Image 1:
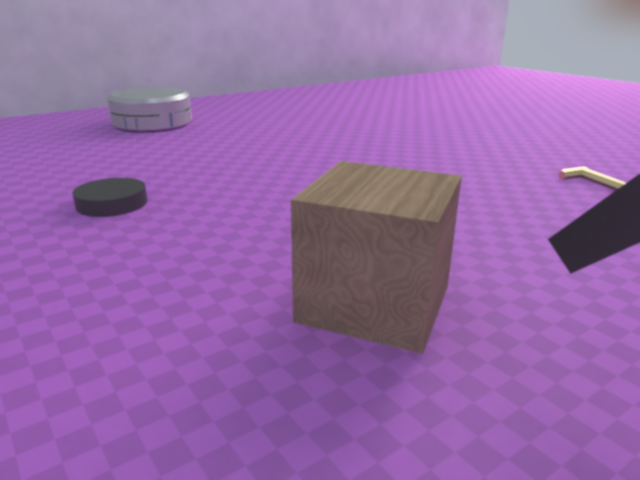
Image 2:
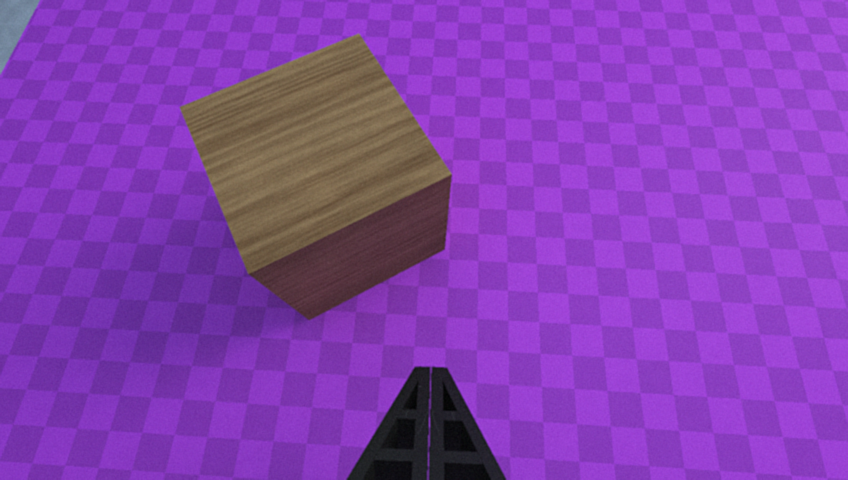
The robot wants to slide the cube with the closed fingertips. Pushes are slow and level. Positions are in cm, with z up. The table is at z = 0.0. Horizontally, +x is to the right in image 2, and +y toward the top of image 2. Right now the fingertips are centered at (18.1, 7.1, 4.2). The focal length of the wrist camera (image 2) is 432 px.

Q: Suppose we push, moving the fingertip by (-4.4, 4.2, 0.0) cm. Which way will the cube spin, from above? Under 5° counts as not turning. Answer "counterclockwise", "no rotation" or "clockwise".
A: clockwise

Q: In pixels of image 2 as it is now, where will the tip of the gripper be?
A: (280, 241)

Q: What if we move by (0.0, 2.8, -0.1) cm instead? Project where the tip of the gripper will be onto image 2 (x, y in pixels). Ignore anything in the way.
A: (429, 288)

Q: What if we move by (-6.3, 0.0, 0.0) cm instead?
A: (184, 392)
